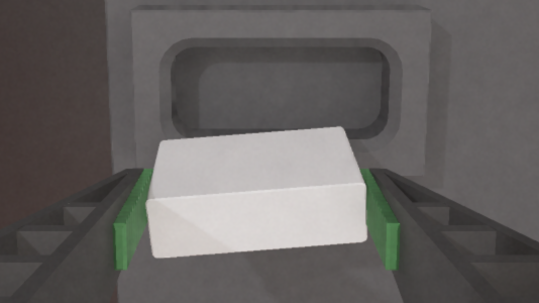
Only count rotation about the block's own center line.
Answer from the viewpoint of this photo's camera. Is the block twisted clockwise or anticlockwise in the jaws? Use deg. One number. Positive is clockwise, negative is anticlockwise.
-4
